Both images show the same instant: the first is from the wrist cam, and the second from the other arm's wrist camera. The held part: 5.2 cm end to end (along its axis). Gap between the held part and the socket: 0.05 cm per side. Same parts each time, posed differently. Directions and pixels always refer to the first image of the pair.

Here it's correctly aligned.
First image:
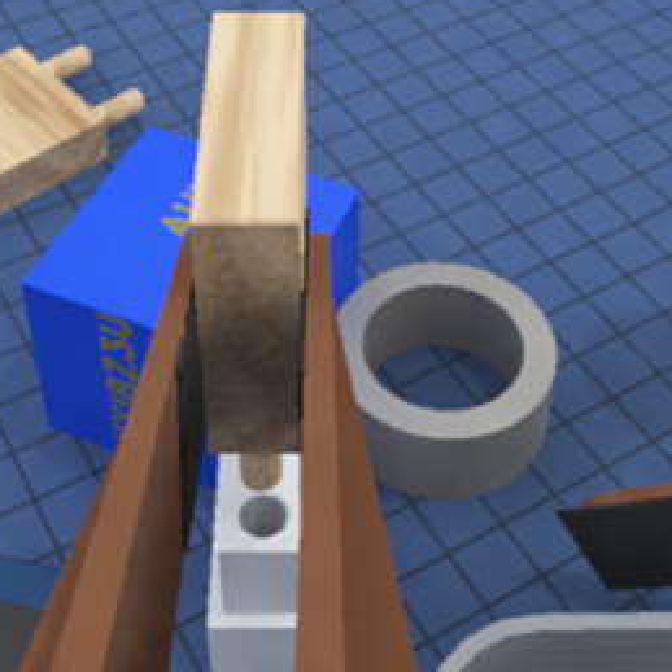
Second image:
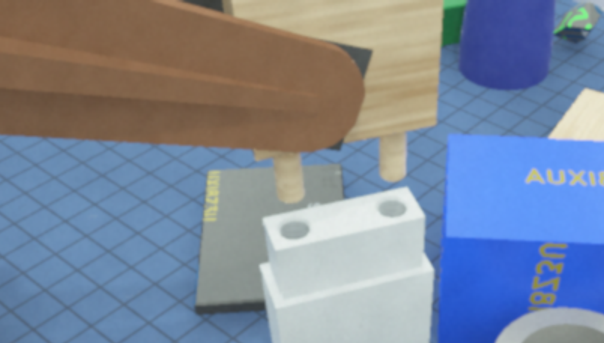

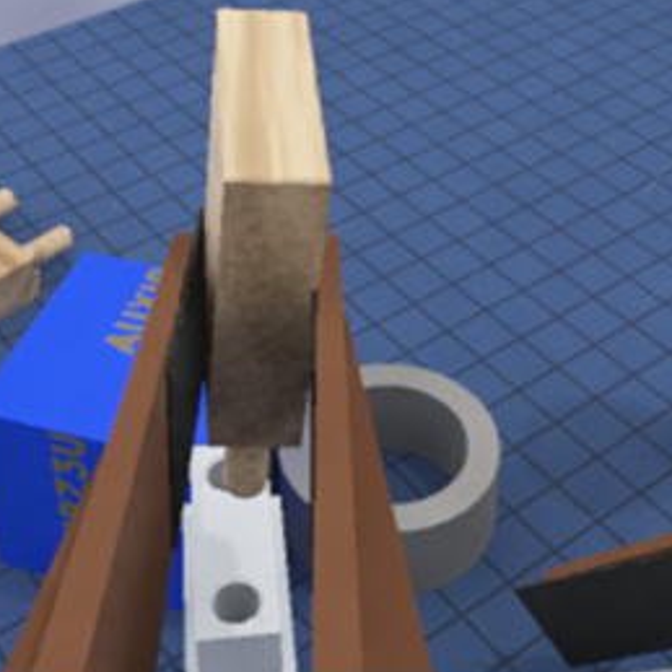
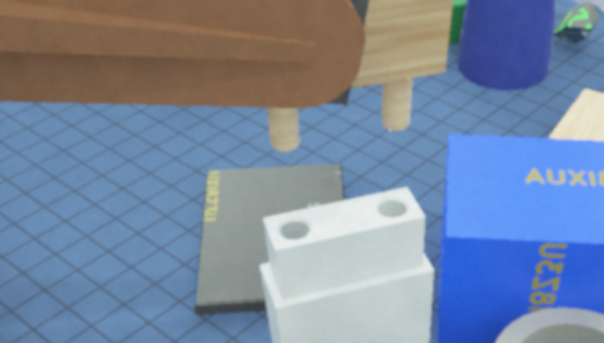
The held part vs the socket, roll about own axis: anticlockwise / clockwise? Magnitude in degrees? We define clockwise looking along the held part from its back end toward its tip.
1° clockwise
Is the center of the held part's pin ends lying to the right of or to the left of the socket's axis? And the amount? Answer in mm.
2.2 mm right
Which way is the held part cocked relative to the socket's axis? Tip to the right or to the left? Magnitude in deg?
6° left

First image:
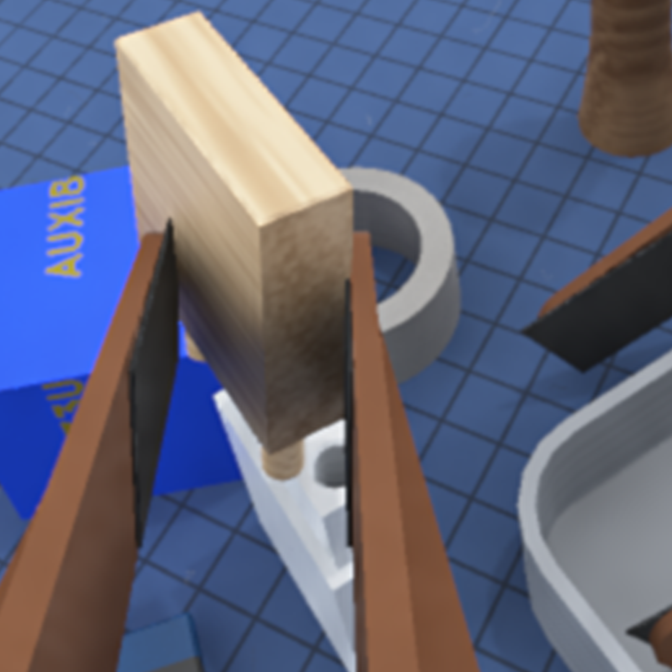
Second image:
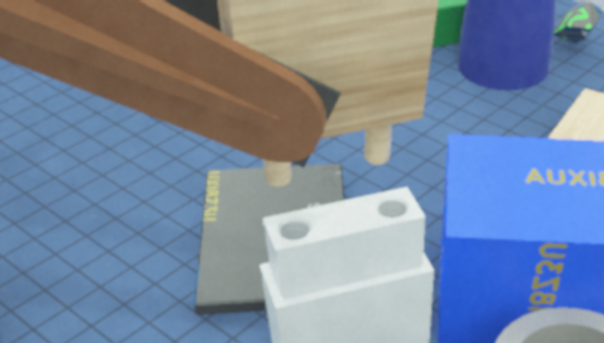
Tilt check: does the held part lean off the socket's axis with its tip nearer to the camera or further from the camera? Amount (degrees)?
3° nearer
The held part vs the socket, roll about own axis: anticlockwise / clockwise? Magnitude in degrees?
1° anticlockwise
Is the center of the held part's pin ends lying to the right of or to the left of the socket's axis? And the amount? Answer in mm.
7.1 mm left
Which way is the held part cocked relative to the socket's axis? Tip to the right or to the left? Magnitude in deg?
10° left

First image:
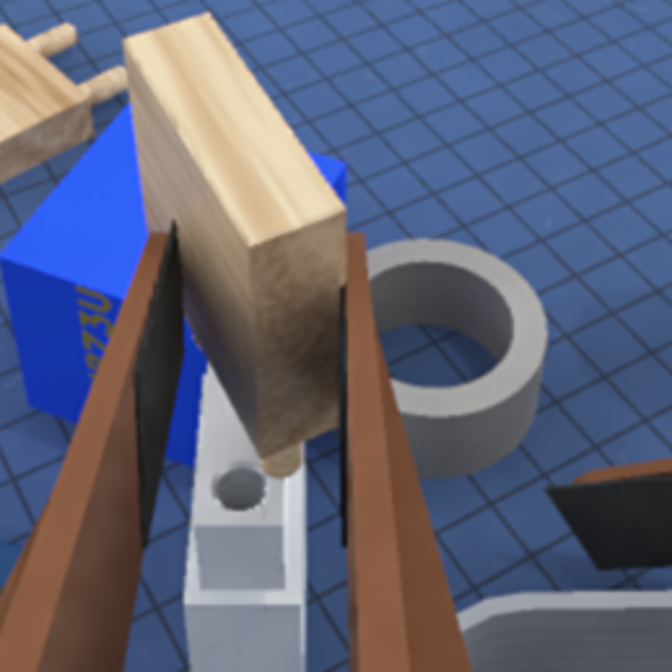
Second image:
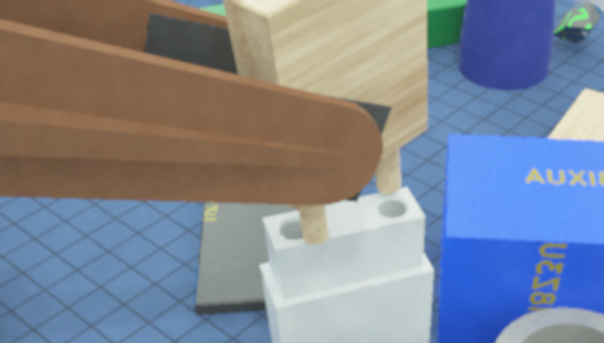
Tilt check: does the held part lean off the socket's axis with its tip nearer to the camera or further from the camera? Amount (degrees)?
3° further
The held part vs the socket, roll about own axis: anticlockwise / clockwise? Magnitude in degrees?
27° anticlockwise
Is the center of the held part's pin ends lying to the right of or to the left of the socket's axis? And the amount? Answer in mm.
0.2 mm right
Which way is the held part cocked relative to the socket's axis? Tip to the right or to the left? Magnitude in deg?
1° right

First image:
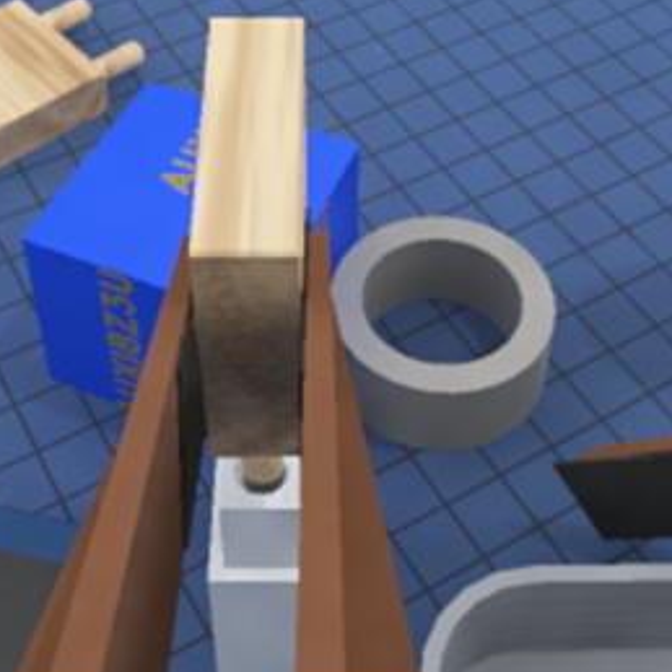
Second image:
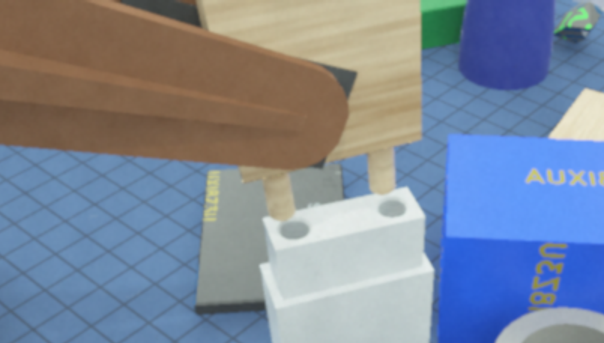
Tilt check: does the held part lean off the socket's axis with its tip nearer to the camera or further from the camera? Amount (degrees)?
3° further
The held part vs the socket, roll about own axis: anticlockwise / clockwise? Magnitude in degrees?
0°
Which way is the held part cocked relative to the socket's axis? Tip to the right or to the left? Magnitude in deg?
0°

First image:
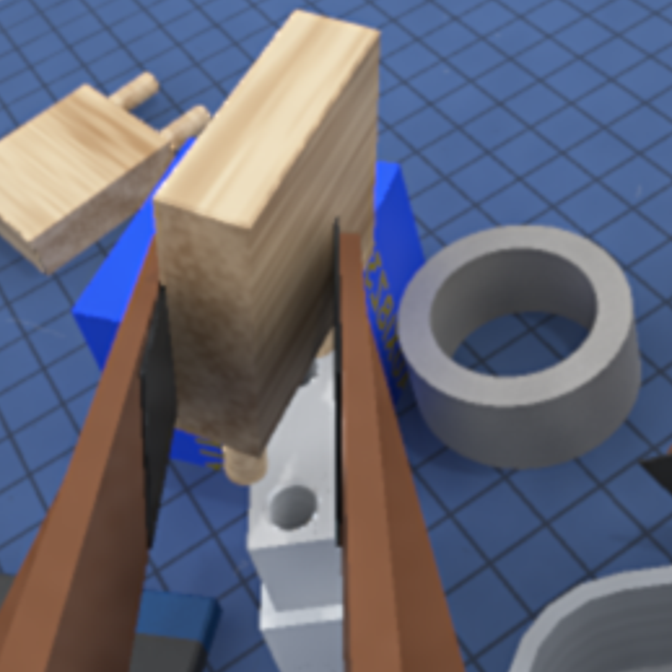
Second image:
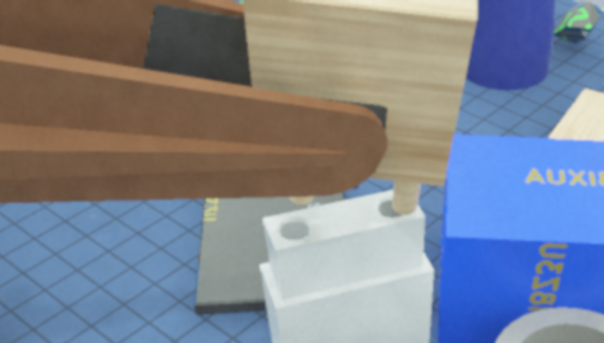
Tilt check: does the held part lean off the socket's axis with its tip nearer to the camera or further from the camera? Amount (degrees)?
5° further
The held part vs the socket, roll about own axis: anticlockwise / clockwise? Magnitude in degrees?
23° clockwise
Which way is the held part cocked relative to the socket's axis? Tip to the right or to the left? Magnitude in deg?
12° left
